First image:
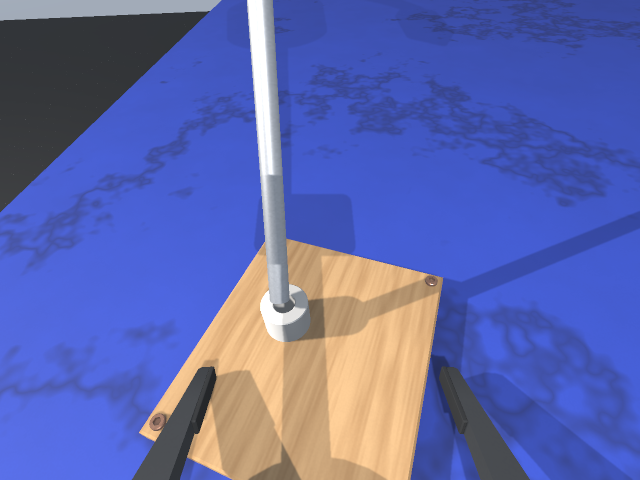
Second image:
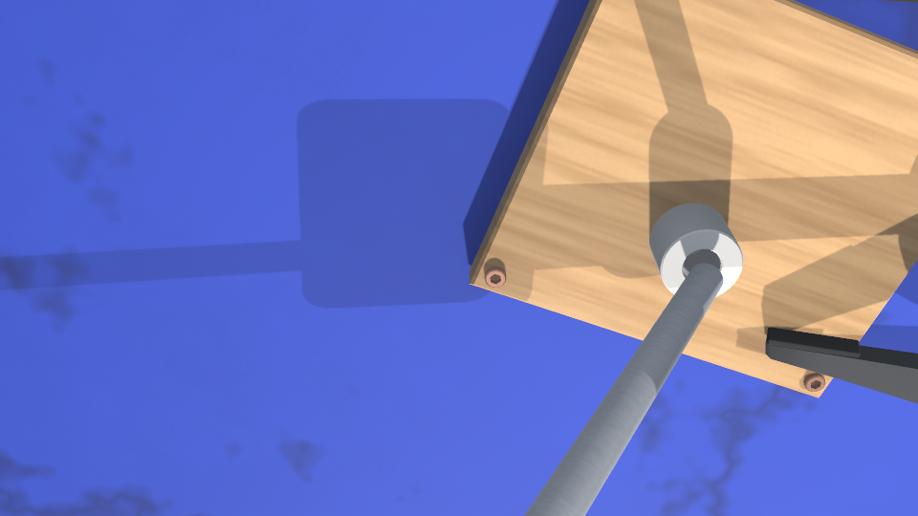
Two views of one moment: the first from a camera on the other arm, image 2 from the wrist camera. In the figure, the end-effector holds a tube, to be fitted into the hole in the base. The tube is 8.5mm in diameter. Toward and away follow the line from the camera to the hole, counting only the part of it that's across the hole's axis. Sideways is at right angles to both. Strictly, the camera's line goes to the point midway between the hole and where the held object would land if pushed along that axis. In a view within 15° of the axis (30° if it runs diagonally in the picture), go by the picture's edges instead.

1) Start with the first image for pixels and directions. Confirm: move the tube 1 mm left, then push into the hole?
No. That move goes the wrong way. Swing the tube's rear end 8.3° left and 27.9° closer to the camera, pivoting on its leading end. Shift the tube 1 mm right. Then push it straight in.
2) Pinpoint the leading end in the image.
[279, 299]
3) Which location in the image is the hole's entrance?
[284, 303]
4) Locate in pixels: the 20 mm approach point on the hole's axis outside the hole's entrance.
[277, 274]
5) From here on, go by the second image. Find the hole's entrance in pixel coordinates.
[702, 266]
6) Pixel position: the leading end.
[706, 278]
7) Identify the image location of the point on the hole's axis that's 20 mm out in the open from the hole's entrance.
[722, 308]
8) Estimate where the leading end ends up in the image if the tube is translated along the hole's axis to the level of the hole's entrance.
[702, 271]
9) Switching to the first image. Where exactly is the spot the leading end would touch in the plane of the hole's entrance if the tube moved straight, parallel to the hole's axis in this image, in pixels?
[280, 303]
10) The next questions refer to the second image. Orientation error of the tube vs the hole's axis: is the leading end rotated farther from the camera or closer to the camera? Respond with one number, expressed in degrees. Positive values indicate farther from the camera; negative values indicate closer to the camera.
15.8
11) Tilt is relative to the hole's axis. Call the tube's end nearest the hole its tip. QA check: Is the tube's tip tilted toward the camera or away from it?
The tip is tilted 15.8° away from the camera.
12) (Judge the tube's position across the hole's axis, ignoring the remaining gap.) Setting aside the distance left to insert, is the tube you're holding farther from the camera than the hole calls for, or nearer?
Farther
